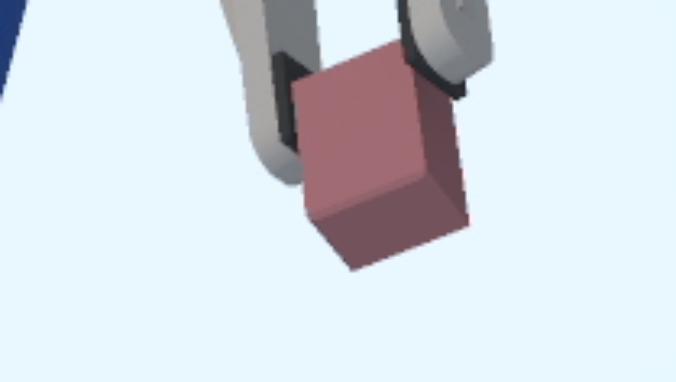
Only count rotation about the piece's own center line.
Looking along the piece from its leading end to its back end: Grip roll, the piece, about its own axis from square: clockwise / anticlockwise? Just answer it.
Clockwise

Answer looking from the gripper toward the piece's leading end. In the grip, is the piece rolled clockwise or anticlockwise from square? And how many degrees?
13.5 degrees anticlockwise
